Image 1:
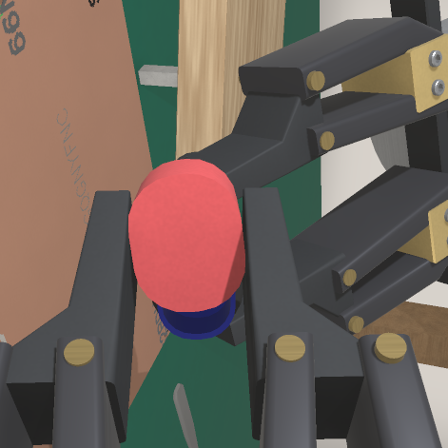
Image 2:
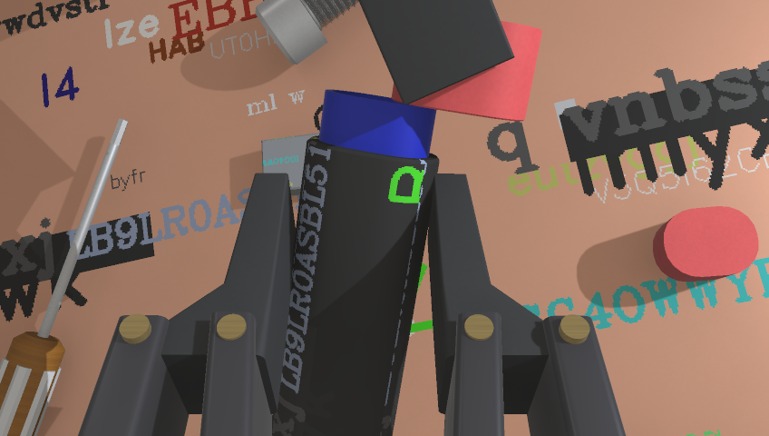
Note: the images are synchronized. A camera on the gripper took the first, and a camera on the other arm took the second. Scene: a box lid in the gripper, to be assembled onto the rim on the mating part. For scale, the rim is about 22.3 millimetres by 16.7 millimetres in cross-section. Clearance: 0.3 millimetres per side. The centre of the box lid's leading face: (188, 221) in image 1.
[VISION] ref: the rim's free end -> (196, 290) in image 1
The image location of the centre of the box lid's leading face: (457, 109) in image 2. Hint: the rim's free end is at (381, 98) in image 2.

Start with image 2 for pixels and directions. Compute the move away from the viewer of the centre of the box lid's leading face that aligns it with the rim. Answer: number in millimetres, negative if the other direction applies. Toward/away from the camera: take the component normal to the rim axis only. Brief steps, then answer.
Image 2: leading end at (457, 109), rim at (381, 98)
Image 1: leading end at (188, 221), rim at (196, 290)
Let g be the gap along the axis, d the offset away from image 2's camera, and s the offset to the right in image 2
s ≈ 15.2 mm
In image 2 it looks 0.0 mm out along the axis: 1.0 g + 0.05 d = 0.0
In image 1 it looks -1.8 mm across the axis (right is positive): -0.98 d - 0.19 s = -1.8
Solving: g = 0.1 mm, d = -1.1 mm
Answer: 1.1

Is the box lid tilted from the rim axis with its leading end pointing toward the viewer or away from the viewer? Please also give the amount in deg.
0 deg

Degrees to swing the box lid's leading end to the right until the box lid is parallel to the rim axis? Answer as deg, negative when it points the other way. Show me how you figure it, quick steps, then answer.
Leading end at (457, 109)
10 mm back along its center line: (466, 58)
If it were straight, that would be at (466, 58)
The difference has a component of 0.0 px to the right
At about 5.19 px/mm, that's 0.0 / 5.19 = 0.0 mm
Its rear end leans asin(0.0 / 10) = 0° that way
Answer: 0

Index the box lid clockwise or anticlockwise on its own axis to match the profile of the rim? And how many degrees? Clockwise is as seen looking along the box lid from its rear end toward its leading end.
6 deg clockwise

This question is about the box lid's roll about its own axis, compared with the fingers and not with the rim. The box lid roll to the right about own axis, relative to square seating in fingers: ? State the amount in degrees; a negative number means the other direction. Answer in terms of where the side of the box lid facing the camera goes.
6
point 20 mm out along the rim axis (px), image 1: (195, 327)
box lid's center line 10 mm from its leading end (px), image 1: (187, 234)
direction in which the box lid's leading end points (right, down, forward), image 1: [-0.01, -0.26, 0.97]
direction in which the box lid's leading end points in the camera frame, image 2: [-0.15, 0.96, 0.23]
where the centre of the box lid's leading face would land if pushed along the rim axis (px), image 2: (457, 110)
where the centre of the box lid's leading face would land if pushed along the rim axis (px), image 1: (188, 221)

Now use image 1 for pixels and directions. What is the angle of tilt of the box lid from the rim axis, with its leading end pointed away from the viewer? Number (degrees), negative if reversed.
0
